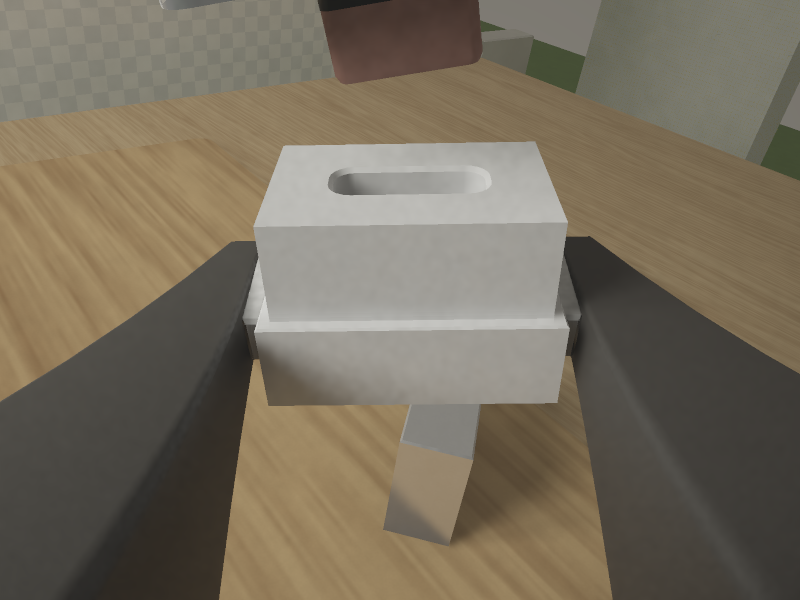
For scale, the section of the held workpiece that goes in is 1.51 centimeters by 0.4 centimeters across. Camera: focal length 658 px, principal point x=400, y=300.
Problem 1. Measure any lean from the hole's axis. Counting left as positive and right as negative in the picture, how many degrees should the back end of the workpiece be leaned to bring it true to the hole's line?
-8.1°
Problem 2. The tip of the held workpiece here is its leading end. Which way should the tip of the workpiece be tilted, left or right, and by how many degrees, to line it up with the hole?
Left, 8.1 degrees
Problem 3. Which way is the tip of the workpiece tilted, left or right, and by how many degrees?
Right, 8.1 degrees
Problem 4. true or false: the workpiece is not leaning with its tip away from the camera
false
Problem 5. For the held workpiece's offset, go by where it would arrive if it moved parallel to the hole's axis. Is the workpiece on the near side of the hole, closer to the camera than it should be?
No
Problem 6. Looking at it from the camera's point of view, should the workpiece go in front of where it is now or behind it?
front
